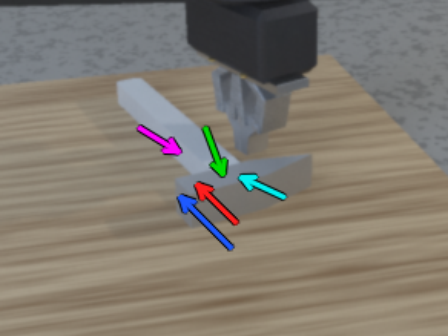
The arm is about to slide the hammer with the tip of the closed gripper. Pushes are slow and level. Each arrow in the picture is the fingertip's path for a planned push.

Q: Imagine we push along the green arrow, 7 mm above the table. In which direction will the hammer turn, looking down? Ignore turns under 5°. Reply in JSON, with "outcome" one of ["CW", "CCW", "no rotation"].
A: {"outcome": "CCW"}
